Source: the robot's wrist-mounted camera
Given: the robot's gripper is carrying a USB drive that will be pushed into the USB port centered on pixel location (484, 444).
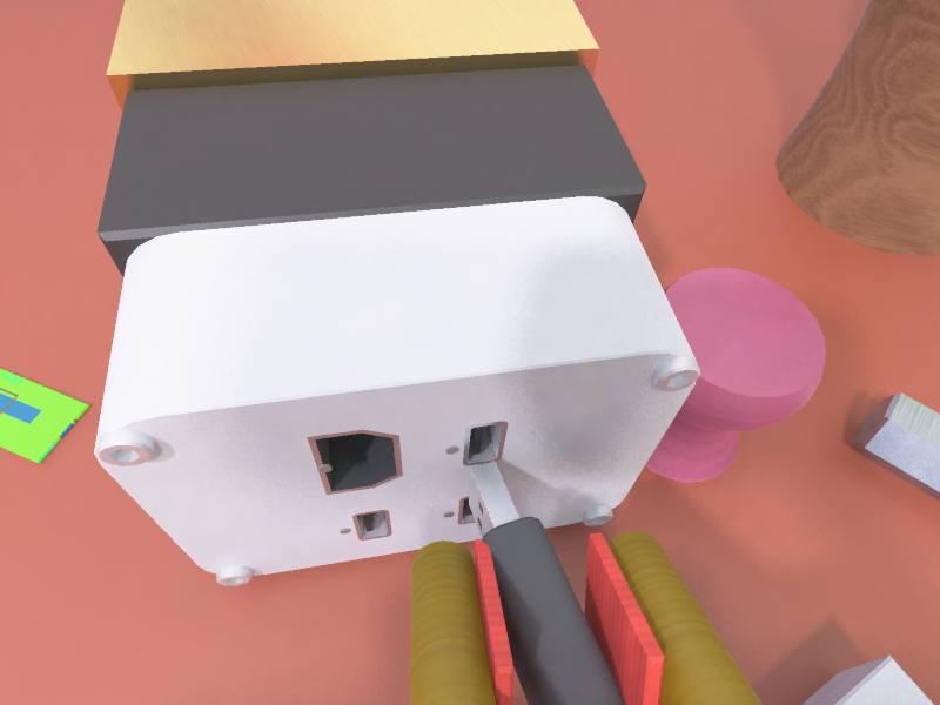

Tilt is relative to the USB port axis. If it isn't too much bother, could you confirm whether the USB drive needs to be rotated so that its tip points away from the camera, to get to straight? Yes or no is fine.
No
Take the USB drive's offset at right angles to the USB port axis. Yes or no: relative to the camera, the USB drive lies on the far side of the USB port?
Yes
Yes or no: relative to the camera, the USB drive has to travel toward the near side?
Yes
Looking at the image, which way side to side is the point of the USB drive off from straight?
Left
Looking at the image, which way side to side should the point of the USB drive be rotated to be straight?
Right
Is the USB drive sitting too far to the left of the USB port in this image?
Yes
